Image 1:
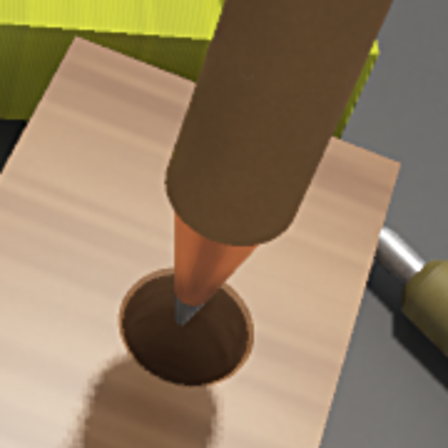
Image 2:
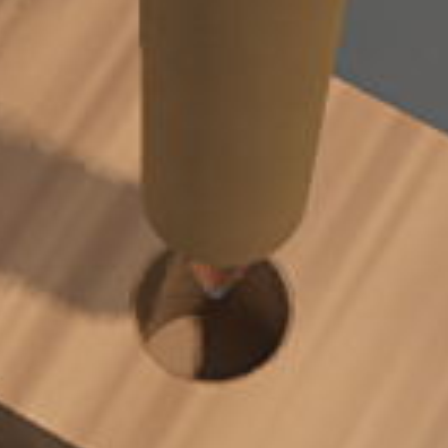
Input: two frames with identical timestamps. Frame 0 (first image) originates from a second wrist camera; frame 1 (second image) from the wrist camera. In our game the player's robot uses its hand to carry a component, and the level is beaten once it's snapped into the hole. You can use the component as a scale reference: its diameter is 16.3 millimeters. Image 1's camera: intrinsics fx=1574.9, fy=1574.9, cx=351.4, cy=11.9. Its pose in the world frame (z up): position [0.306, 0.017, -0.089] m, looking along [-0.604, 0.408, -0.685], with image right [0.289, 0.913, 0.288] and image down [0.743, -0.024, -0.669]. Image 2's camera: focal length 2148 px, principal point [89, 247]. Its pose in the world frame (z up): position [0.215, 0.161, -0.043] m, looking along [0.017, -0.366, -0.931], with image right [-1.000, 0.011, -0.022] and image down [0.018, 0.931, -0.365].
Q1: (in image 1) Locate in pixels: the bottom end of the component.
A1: [180, 319]
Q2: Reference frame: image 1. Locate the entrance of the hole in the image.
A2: [187, 325]
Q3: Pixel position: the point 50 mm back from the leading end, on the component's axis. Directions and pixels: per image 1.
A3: [278, 74]
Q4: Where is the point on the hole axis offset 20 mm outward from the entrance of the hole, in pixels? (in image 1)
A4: [222, 239]
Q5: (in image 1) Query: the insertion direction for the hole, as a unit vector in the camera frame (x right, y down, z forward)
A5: [-0.29, 0.67, 0.68]
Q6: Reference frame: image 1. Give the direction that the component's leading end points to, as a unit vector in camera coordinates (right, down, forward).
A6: [-0.29, 0.67, 0.68]
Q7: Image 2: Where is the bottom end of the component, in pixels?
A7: [214, 291]
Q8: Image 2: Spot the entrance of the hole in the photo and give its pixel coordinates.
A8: [212, 306]
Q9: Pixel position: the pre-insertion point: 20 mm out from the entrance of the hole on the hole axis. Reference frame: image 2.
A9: [218, 238]
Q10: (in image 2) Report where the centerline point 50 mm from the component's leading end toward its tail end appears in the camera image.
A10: [233, 94]
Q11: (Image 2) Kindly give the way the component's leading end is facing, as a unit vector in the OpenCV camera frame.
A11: [0.02, 0.37, 0.93]
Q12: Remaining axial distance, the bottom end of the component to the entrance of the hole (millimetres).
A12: 1.4 mm
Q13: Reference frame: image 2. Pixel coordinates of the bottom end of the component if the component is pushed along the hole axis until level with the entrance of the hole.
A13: [214, 296]
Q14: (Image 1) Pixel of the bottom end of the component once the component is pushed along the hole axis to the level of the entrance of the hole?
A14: [178, 325]
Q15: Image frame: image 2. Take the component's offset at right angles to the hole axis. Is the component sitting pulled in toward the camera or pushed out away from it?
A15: Pushed out away from the camera, 1.2 mm.
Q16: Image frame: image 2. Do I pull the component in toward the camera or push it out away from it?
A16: Pull it in toward the camera, 1.2 mm.
